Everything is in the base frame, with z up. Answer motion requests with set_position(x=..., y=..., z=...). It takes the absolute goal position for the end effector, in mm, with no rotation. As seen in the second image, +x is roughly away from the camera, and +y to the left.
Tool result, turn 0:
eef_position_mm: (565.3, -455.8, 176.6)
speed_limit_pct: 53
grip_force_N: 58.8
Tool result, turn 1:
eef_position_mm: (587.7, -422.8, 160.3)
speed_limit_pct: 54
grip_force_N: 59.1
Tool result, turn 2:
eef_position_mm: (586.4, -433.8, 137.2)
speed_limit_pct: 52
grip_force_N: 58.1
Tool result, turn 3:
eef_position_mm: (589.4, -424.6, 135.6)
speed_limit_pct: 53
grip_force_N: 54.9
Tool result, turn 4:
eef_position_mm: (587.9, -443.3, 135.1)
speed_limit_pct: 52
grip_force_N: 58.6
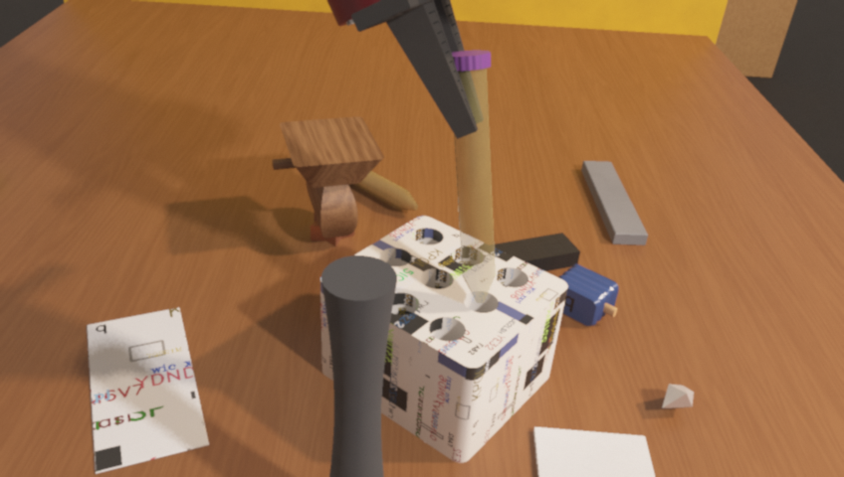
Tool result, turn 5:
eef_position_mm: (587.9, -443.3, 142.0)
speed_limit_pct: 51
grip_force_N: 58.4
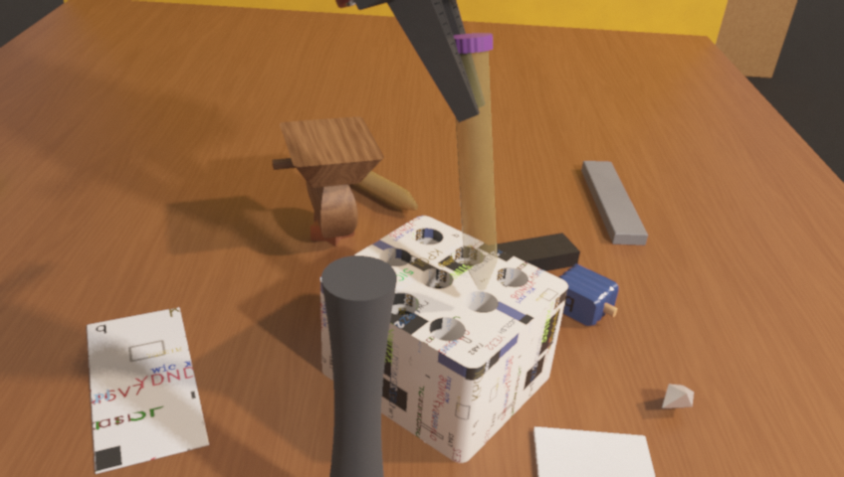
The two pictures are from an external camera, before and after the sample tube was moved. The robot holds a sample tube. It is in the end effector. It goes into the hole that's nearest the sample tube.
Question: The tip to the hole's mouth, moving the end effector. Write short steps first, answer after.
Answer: Now at (587.9, -443.3, 142.0)
Move by (5.6, -1.1, -11.5)
x: 587.9 + 5.6 = 593.5
y: -443.3 - 1.1 = -444.4
z: 142.0 - 11.5 = 130.5
Answer: set_position(x=593.5, y=-444.4, z=130.5)
